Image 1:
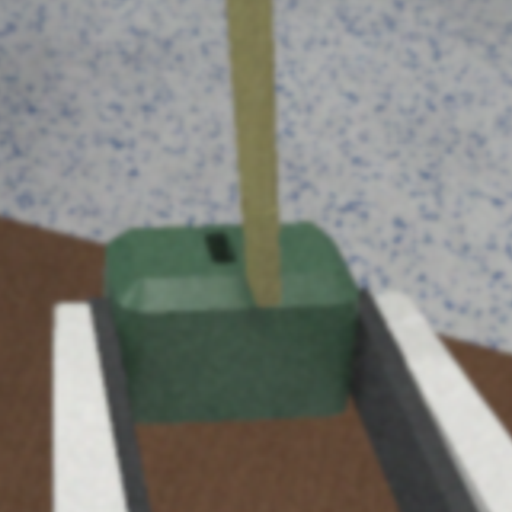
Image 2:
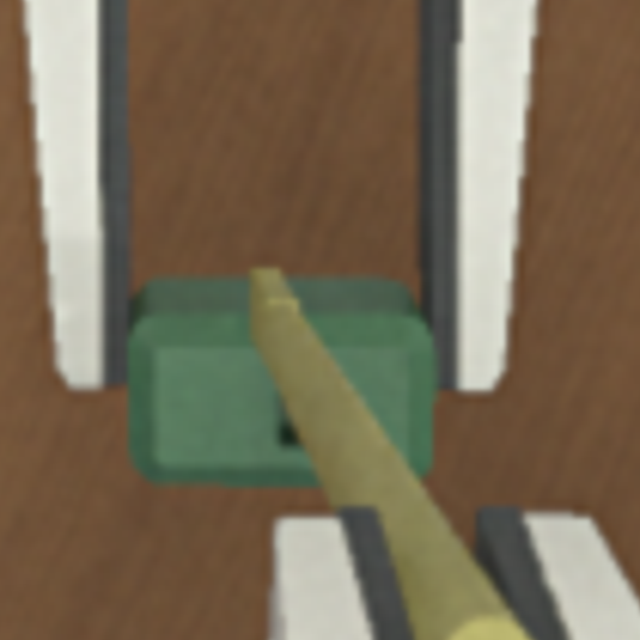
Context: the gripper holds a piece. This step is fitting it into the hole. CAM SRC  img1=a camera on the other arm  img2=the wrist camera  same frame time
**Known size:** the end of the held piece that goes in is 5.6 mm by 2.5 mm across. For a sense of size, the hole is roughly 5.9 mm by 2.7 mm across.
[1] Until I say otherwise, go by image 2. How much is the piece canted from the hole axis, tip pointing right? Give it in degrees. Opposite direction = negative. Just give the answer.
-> -6

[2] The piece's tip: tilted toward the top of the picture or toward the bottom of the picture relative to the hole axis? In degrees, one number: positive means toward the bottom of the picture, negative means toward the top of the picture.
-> -1

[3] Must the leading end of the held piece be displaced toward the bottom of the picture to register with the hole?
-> yes

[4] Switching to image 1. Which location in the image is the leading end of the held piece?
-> (263, 290)

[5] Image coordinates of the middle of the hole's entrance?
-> (220, 247)

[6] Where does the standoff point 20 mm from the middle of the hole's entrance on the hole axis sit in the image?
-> (229, 72)

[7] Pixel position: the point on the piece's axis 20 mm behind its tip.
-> (254, 105)

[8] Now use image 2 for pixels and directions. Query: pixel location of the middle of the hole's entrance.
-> (293, 412)

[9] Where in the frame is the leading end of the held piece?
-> (263, 302)

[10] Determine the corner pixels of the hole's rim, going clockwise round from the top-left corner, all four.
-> (276, 376), (310, 376), (310, 448), (276, 447)

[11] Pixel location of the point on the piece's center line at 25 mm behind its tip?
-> (311, 386)

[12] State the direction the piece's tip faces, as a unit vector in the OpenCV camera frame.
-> [-0.03, -0.08, 1.00]

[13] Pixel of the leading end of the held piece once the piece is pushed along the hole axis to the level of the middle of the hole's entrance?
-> (262, 299)

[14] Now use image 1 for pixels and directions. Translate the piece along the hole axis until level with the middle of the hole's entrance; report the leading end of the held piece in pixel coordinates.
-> (263, 297)

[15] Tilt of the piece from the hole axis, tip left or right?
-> right

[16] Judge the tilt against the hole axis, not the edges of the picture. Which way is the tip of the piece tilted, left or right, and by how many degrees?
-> Right, 6 degrees

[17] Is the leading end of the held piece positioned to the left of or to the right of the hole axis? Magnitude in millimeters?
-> 4.6 mm right

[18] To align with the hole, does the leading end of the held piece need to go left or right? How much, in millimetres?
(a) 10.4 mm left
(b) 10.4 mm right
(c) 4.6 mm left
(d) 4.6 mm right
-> c
